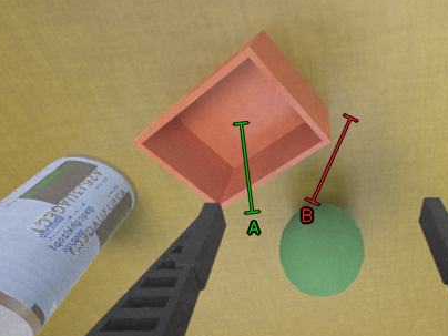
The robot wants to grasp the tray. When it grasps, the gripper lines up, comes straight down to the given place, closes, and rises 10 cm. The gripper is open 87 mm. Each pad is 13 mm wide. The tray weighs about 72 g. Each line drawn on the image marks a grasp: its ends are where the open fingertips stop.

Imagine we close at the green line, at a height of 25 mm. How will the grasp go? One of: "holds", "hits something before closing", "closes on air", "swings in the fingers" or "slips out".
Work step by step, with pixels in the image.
Open fingertips: (252, 212) and (241, 123)
Way in: clear.
The fingers overlap it by 20 mm from their tips.
Width at the pads: 15 mm
Once gripped, the pads press on it head-on.
Weight: about 72 g
Center of mass: (241, 121), 44 mm horizontally from the middle of where it's gripped
The pads can hold that.
Answer: holds
